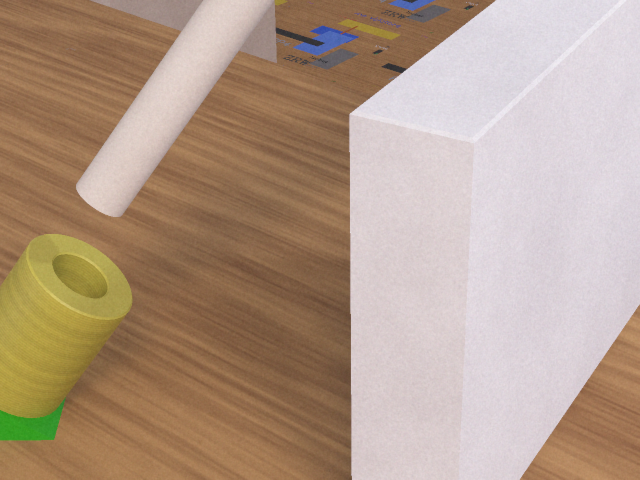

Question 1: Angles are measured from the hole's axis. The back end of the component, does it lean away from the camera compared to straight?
Yes

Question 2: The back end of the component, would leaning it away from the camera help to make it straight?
No

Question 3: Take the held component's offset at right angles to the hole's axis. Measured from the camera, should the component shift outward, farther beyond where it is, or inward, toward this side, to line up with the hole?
Inward

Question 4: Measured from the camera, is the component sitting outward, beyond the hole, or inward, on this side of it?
Outward
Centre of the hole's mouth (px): (81, 274)
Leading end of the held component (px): (99, 199)
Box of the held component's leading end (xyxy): [75, 181, 122, 217]
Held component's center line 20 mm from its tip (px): (151, 125)
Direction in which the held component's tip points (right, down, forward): [-0.58, 0.75, 0.31]

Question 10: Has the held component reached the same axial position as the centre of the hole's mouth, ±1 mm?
No
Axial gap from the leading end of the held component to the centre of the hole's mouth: 17 mm
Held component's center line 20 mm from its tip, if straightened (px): (148, 128)
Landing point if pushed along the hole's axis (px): (59, 257)
